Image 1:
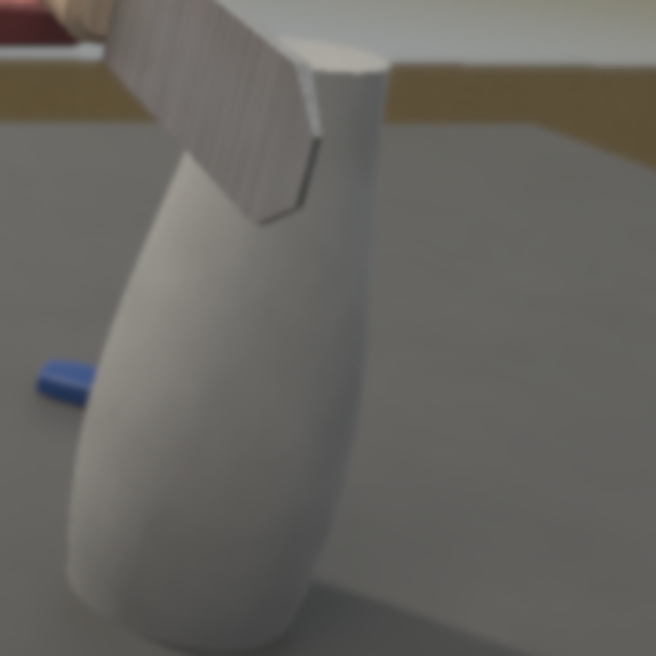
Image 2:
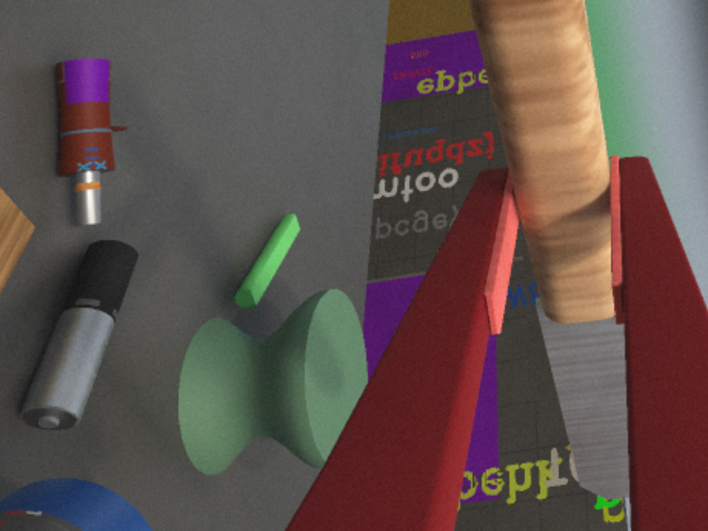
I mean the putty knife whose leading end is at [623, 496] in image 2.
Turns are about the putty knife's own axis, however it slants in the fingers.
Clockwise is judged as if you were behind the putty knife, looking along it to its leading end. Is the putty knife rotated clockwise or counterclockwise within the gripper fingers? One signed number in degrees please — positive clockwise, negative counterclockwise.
-2
